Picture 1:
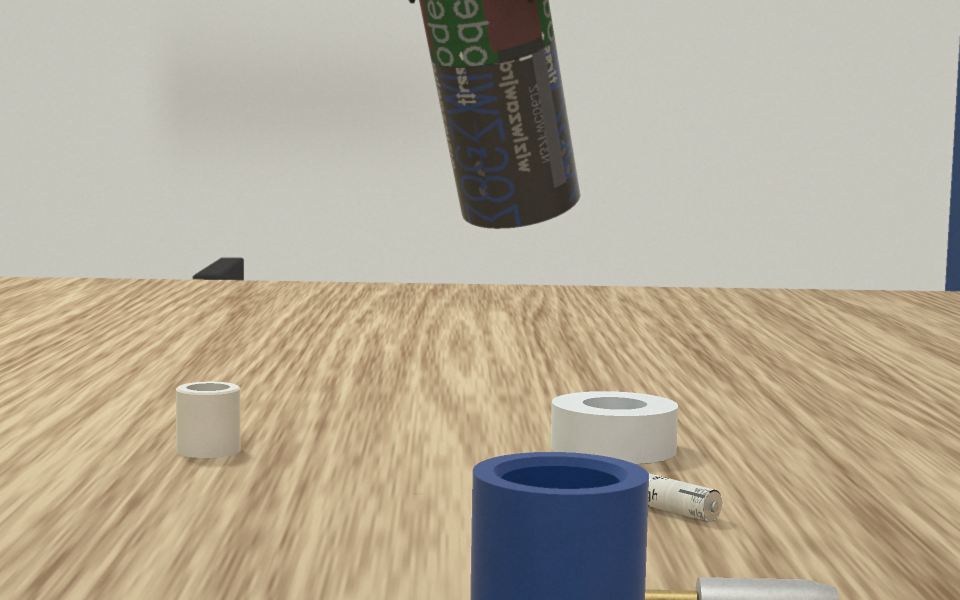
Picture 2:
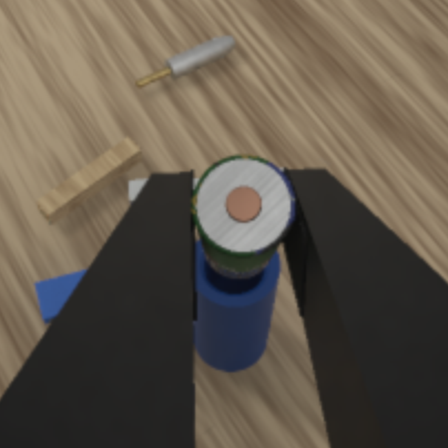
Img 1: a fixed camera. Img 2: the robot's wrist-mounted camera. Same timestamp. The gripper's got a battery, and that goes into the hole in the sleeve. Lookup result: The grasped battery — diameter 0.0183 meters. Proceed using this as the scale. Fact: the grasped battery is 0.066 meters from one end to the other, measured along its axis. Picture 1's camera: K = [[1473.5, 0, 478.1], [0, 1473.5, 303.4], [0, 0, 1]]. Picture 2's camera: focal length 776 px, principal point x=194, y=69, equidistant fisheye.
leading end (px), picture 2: x=238, y=243
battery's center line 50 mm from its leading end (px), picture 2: x=242, y=216
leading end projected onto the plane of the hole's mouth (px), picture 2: x=234, y=307
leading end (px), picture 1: x=521, y=206
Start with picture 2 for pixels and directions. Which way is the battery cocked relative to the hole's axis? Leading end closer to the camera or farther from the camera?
farther
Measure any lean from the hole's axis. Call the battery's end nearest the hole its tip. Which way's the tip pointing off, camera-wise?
Away from the camera.
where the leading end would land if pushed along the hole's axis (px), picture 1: x=515, y=490
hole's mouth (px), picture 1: x=560, y=471
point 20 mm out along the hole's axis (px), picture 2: x=236, y=235
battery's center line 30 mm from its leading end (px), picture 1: x=486, y=14
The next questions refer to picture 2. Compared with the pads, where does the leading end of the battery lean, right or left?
right
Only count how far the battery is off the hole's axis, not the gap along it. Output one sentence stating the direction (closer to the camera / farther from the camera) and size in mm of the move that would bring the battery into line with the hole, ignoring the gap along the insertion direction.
Move it 14.7 mm farther from the camera.
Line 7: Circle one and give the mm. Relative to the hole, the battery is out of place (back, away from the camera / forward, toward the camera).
Forward, toward the camera, 14.7 mm
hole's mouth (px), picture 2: x=234, y=264
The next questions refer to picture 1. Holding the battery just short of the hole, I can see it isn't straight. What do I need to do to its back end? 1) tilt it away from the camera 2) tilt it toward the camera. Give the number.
1
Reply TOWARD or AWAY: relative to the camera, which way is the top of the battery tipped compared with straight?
TOWARD
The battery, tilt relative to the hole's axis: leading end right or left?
right
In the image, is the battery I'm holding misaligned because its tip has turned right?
Yes
